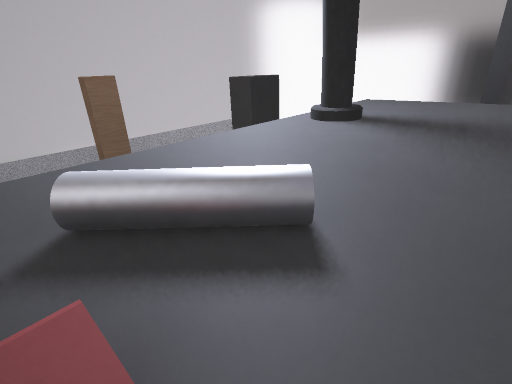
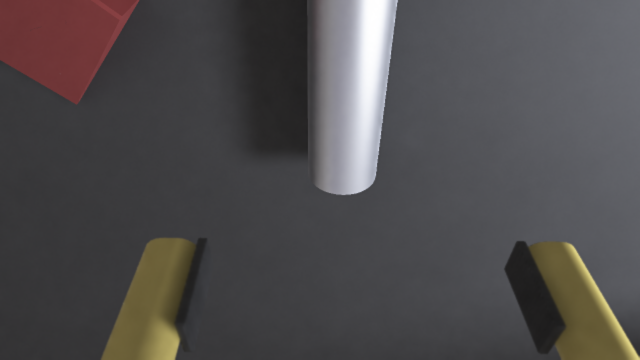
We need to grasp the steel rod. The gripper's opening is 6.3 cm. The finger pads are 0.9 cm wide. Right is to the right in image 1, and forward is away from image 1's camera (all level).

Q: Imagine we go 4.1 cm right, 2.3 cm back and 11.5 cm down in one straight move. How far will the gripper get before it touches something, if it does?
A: About 10.9 cm
